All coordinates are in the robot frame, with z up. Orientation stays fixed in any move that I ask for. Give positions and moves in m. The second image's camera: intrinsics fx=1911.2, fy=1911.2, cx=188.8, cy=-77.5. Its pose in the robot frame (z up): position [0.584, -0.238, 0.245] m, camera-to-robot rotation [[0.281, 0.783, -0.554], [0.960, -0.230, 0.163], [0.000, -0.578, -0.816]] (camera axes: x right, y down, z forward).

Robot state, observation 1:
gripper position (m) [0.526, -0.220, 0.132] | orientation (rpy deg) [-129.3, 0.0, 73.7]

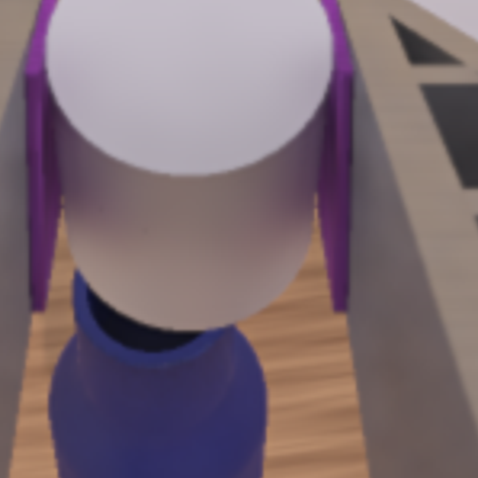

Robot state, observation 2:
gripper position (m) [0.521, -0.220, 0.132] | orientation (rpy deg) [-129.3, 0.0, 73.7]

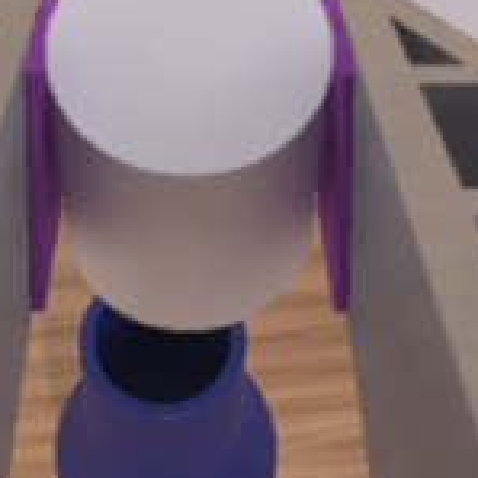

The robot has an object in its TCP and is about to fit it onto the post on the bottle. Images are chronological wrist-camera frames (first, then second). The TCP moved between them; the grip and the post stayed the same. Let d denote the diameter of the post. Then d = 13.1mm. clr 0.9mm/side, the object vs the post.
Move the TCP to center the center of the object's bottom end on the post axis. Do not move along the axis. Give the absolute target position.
[0.523, -0.223, 0.132]
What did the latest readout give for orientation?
[-129.3, 0.0, 73.7]
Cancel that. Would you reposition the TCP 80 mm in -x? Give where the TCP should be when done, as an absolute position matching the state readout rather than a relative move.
[0.441, -0.220, 0.132]
